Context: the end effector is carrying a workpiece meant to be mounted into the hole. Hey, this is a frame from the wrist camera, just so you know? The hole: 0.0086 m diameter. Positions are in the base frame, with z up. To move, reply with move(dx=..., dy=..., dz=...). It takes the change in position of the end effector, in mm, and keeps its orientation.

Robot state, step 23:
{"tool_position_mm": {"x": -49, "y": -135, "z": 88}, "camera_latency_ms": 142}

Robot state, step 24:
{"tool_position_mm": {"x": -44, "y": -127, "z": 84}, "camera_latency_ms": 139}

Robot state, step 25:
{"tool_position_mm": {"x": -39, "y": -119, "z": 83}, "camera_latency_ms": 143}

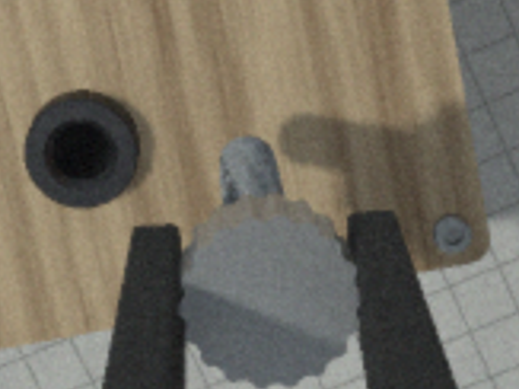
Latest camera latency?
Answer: 143 ms
